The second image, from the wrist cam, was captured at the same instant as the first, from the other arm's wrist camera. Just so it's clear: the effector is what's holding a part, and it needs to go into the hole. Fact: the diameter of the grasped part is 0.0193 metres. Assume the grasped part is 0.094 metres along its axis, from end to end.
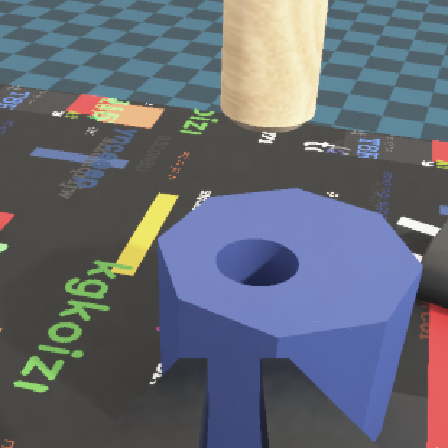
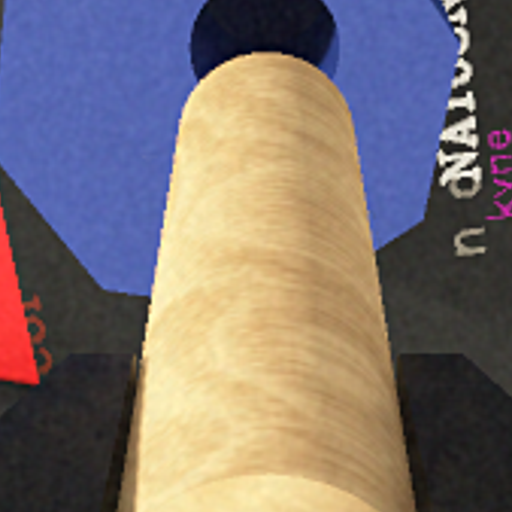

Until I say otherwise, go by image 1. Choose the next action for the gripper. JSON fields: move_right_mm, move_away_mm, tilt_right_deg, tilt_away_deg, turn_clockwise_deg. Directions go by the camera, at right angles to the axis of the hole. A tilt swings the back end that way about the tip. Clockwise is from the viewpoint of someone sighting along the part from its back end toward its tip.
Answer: {"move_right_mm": 0.2, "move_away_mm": 0.0, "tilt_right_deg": 0, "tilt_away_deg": 0, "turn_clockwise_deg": 0}
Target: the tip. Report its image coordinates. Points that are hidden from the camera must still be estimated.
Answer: (267, 116)
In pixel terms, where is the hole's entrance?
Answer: (257, 261)
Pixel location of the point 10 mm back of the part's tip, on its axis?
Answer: (270, 67)
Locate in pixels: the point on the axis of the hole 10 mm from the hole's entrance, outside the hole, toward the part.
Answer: (260, 225)
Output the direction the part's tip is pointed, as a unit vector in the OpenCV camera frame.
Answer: [-0.04, 0.76, 0.65]
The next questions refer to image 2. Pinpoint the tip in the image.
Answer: (266, 133)
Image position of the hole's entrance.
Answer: (264, 49)
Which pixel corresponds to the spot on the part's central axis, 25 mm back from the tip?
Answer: (266, 213)
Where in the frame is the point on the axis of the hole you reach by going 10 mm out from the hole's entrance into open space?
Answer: (264, 70)
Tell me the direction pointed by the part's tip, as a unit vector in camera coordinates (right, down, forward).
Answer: [0.00, -0.41, 0.91]
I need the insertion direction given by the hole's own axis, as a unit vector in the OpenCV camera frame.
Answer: [0.00, -0.41, 0.91]
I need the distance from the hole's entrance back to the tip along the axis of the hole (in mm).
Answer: 35.9
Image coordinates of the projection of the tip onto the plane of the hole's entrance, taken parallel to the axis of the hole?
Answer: (266, 48)
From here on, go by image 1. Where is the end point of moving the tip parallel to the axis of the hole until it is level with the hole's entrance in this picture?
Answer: (256, 261)
